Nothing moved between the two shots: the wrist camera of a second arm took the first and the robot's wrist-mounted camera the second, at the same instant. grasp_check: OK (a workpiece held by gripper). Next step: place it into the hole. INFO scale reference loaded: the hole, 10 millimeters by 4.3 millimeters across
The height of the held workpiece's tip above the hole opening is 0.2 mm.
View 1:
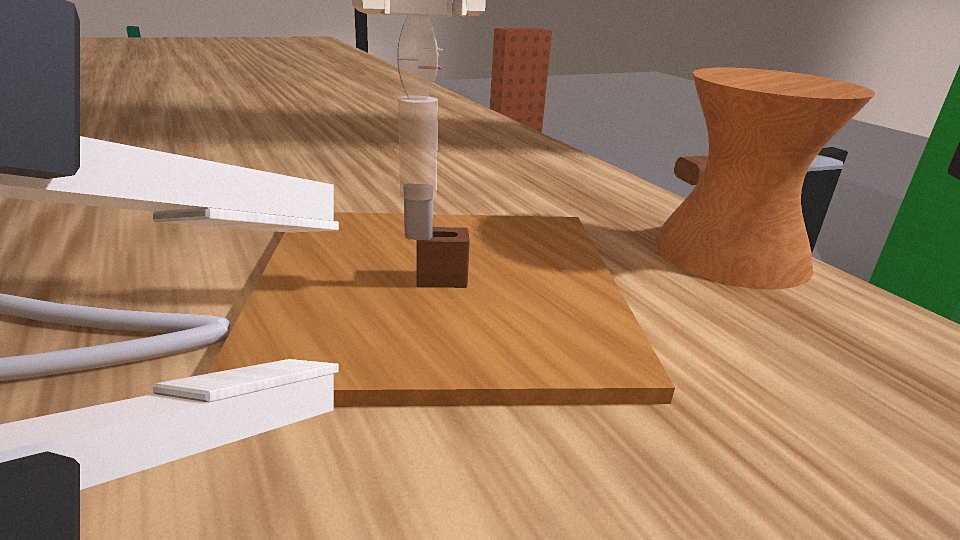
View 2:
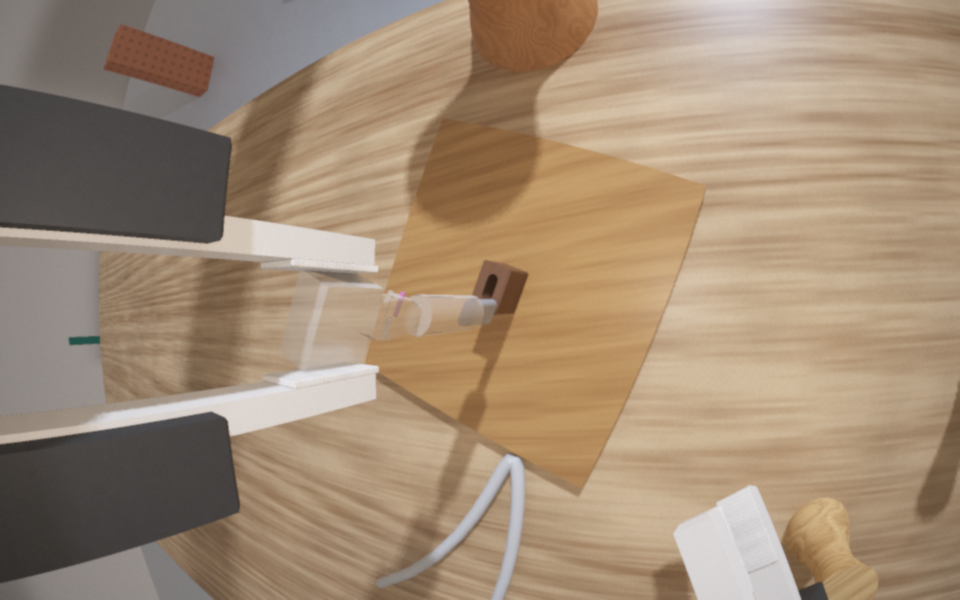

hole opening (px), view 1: (443, 234)
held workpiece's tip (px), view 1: (418, 237)
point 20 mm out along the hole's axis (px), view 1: (444, 177)
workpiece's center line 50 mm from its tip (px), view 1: (418, 82)
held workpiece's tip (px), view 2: (490, 311)
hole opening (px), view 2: (489, 287)
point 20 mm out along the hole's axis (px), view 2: (462, 285)
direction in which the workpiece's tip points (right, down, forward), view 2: [0.47, 0.00, 0.88]
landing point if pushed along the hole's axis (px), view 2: (490, 311)
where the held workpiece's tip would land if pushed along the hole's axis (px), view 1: (418, 238)
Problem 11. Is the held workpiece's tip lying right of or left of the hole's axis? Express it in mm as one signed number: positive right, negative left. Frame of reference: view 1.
-8.2
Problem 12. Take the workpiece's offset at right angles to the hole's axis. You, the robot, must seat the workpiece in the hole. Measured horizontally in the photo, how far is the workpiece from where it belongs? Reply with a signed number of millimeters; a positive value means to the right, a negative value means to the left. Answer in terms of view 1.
-8.2 mm
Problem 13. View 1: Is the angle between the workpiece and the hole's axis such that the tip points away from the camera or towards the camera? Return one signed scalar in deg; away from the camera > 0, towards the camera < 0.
0
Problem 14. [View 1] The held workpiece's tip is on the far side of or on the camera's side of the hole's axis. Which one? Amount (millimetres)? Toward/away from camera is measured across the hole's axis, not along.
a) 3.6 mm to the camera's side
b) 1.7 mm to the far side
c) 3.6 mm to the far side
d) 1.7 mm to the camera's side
a
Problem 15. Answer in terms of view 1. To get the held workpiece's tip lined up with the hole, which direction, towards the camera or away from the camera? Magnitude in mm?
away, 3.6 mm
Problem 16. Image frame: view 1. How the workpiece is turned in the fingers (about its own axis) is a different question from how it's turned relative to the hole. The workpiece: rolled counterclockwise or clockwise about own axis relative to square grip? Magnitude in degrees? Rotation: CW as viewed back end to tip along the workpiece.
clockwise, 24°
